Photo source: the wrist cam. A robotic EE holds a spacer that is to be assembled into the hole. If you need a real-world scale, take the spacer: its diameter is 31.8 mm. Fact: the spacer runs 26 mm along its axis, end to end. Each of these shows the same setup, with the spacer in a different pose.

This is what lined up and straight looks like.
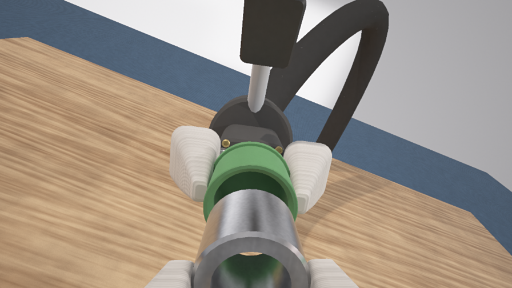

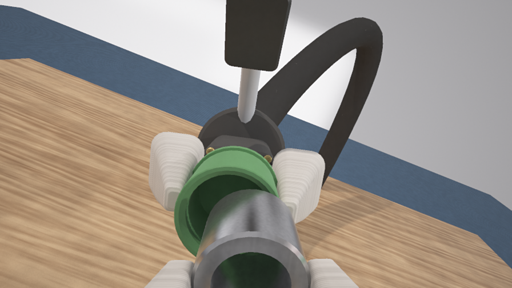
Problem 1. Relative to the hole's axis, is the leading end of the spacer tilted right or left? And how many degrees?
0°
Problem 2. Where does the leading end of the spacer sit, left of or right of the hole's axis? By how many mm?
Right, 8.3 mm
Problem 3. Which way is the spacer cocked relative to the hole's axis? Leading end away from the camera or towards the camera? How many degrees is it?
Towards, 5°

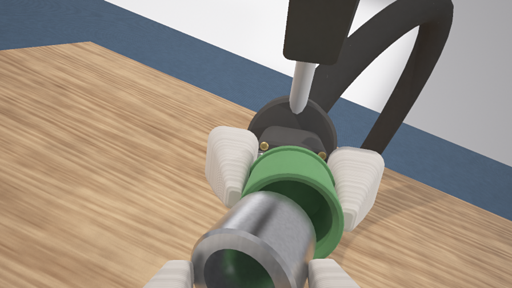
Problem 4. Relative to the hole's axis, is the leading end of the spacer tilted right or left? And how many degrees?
Right, 15°
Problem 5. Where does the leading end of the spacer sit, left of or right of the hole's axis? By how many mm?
Left, 6.0 mm

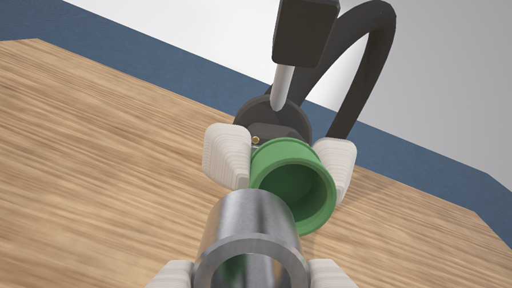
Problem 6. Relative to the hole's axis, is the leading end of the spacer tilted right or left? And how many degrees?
0°
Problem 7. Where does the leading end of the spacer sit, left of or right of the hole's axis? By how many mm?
Left, 18.6 mm
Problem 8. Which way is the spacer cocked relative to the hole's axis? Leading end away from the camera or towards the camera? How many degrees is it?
Towards, 2°

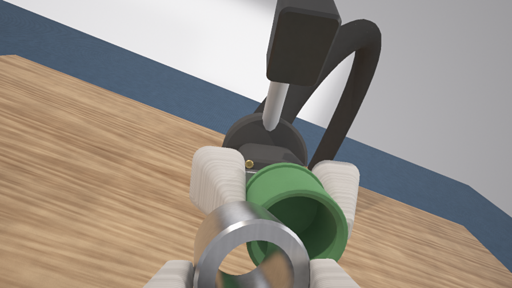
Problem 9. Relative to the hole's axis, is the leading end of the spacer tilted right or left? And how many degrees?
Left, 11°
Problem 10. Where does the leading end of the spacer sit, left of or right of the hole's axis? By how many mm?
Left, 21.6 mm
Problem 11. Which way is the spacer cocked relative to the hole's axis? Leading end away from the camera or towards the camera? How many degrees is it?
Away, 10°

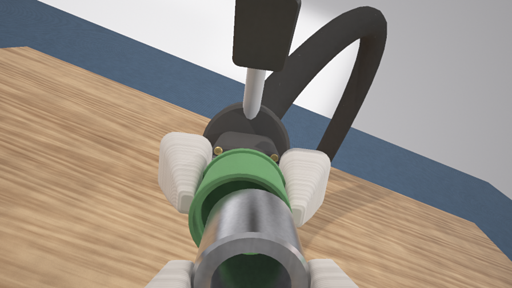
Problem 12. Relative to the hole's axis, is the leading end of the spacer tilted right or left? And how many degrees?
0°
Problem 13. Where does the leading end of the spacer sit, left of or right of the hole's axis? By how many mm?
Right, 3.8 mm
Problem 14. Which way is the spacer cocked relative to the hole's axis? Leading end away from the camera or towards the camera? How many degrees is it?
Towards, 3°

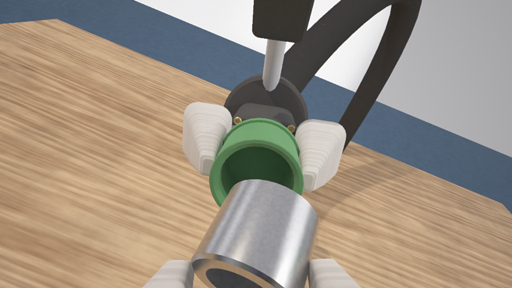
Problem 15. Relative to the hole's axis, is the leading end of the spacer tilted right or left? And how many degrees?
Right, 17°
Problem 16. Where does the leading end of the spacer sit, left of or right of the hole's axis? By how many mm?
Right, 6.6 mm
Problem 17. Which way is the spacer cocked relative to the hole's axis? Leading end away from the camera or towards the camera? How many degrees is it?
Towards, 24°
